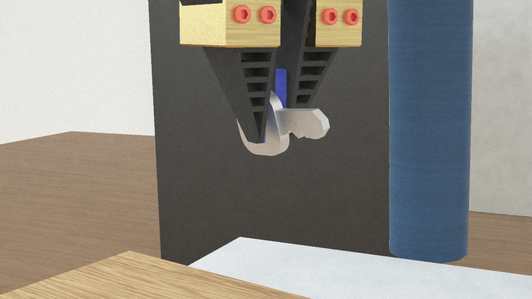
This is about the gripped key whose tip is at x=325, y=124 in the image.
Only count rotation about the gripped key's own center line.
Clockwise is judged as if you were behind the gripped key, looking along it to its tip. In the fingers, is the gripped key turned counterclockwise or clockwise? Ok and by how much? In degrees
Clockwise, 13 deg

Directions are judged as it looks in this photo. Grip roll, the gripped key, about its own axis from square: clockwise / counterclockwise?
Counterclockwise

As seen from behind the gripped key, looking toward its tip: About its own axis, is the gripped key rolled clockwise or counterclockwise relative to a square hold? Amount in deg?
Clockwise, 13 deg

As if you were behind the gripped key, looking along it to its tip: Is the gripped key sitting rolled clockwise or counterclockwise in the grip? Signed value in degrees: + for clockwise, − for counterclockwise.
13
